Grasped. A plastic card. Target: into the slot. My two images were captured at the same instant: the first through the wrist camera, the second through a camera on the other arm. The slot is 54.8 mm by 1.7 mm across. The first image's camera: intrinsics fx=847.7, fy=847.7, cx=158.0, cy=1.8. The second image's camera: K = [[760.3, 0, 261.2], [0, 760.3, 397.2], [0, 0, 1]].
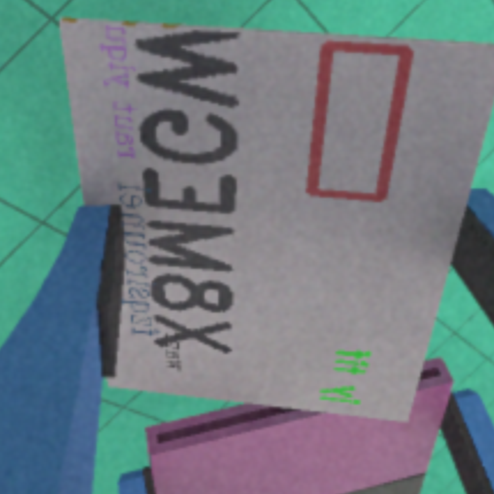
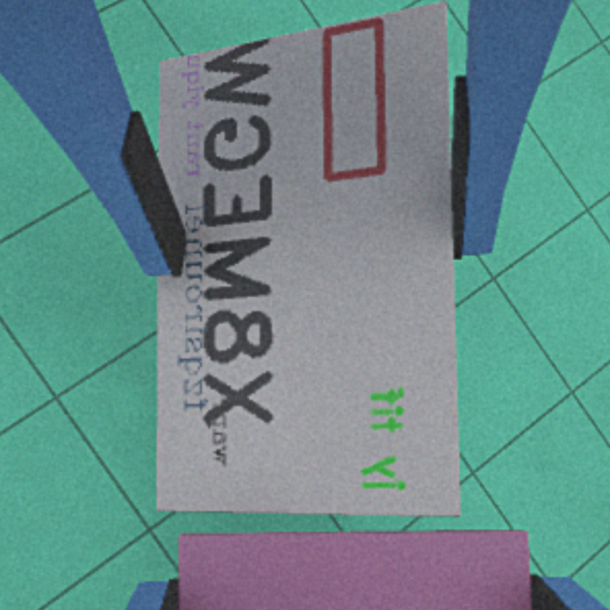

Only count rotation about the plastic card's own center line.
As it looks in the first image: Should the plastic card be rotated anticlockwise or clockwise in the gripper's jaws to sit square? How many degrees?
anticlockwise, 9°
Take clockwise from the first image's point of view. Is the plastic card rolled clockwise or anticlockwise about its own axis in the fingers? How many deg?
clockwise, 9°
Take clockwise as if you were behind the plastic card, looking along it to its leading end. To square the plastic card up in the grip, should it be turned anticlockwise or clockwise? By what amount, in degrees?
anticlockwise, 9°
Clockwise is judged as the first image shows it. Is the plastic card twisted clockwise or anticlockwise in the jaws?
clockwise
